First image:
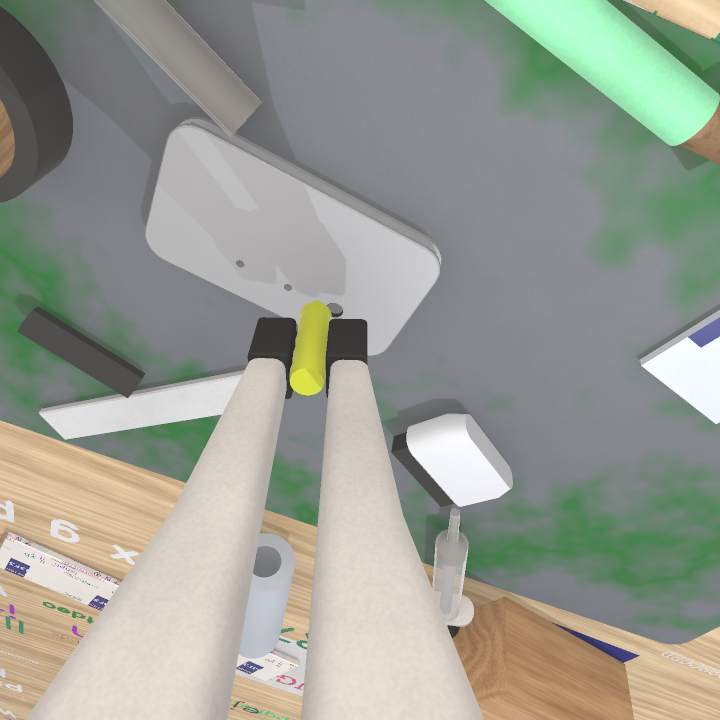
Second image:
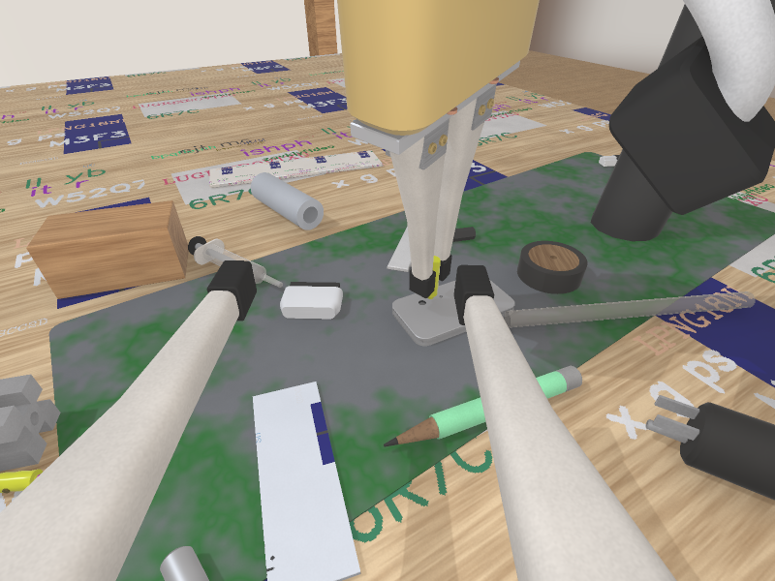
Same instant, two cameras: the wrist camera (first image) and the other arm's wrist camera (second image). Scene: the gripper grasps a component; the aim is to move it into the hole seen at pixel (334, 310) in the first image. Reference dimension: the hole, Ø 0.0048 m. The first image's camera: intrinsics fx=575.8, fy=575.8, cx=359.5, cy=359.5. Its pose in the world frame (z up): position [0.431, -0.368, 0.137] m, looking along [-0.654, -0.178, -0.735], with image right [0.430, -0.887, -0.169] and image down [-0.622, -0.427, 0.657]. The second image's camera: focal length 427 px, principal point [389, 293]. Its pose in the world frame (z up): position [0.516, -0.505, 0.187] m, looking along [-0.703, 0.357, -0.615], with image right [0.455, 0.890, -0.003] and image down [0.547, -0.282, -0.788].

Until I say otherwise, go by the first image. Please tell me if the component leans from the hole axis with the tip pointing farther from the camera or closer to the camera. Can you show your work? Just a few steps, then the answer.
Tip at [317, 306]
30 mm back along its center line: [308, 370]
If it were straight, that would be at [289, 379]
The difference has a component of 12.7 px closer to the camera
At about 2.9 px/mm, that's 12.7 / 2.9 = 4.4 mm
Its rear end leans asin(4.4 / 30) = 8° that way, so its tip points farther from the camera
Answer: Farther
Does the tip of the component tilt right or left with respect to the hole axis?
Left
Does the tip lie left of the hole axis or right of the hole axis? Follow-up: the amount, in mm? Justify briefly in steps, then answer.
Tip at [317, 306], hole at [334, 310]
Gap along the axis ≈ 4.1 mm
Pushed straight in, it lands at [320, 298]
Its miss has a component of 17.2 px left
Scale that way ≈ 3.49 px/mm
Offset = 17.2 / 3.49 = 4.9 mm
Answer: Left, 4.9 mm
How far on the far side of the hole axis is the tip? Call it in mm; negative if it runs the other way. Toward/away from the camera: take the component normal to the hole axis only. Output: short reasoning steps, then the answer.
The first image: tip at [317, 306], hole at [334, 310]
The second image: tip at [430, 297], hole at [422, 302]
Let g be the gap along the axis, d the offset away from the first image's camera, and s the offset to the right in the first image
s ≈ -4.9 mm
In the first image it looks 0.6 mm out along the axis: 0.63 g + 0.78 d + 0.02 s = 0.6
In the second image it looks 5.3 mm across the axis (right is positive): -0.65 d - 0.76 s = 5.3
Solving: g = 4.1 mm, d = -2.4 mm
Answer: -2.4
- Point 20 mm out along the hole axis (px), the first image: [318, 355]
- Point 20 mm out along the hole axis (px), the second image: [423, 278]
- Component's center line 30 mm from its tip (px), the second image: [433, 265]
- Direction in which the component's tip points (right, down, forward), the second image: [0.02, 0.66, 0.75]
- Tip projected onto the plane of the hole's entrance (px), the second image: [430, 301]
